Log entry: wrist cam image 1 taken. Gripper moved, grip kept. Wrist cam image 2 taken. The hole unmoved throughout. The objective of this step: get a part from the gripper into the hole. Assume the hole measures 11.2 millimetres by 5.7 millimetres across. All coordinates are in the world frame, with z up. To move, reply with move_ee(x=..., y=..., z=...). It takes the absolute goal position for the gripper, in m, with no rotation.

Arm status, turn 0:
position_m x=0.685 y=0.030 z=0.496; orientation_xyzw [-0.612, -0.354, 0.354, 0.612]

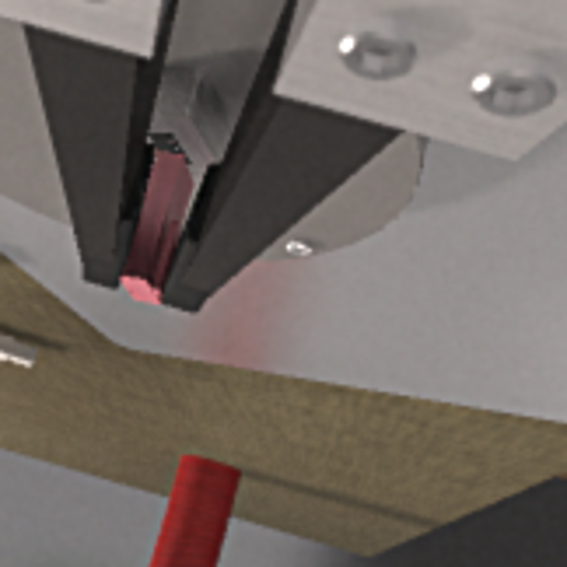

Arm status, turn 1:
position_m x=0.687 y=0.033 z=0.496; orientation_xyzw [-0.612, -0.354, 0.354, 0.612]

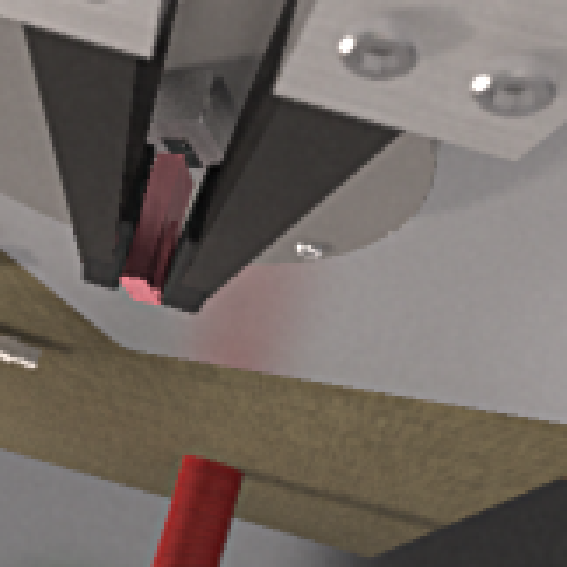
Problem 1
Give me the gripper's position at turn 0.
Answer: x=0.685 y=0.030 z=0.496

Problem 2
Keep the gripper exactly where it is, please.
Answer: move_ee(x=0.687, y=0.033, z=0.496)
